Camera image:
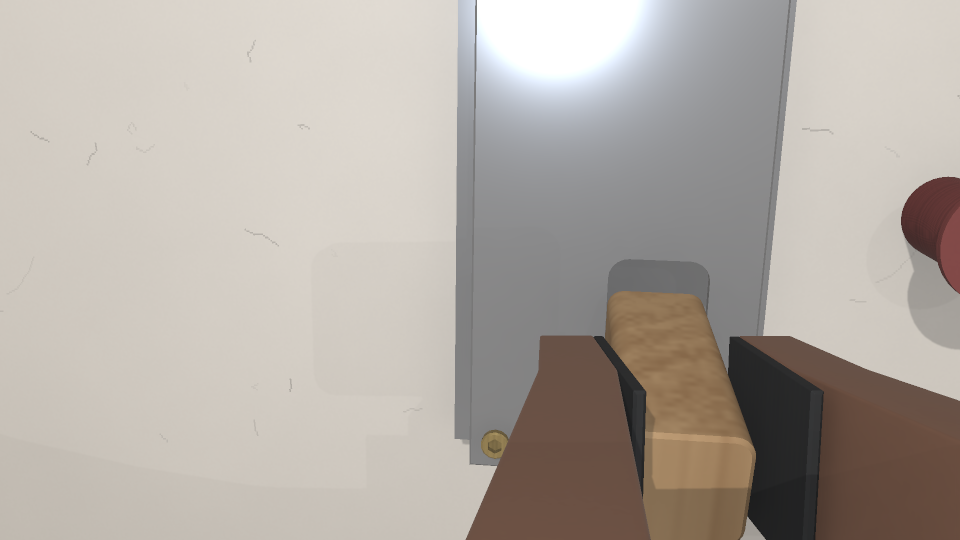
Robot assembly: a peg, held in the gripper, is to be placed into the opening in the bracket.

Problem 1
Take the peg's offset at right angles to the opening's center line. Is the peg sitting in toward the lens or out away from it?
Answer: out
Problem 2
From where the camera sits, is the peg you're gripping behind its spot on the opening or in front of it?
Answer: Behind
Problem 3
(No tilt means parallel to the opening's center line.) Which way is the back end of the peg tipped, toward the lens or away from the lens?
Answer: Away from the lens
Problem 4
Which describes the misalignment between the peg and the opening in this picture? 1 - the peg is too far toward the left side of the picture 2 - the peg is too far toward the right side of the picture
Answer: 1
